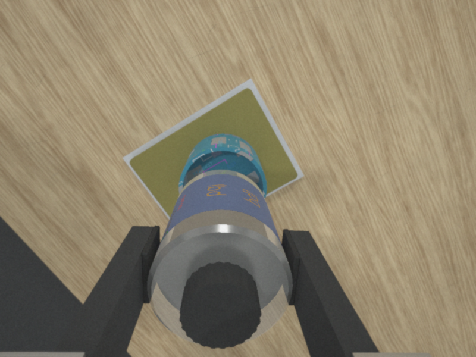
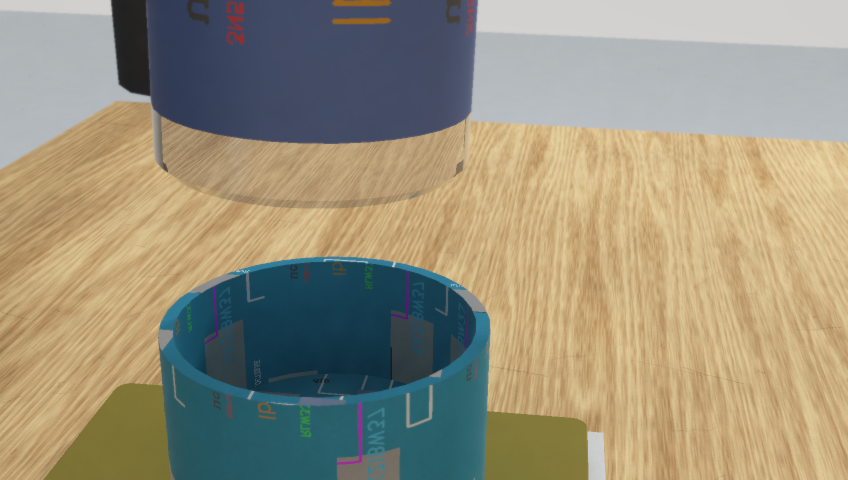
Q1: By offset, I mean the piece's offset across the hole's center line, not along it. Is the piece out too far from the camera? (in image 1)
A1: Yes
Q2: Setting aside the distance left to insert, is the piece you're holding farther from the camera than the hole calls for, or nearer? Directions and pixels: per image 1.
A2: Farther
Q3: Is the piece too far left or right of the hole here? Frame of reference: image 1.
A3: left
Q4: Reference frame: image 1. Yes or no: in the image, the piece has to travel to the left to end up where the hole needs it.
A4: No
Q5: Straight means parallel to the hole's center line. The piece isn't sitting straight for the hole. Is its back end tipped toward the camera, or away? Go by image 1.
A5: Toward
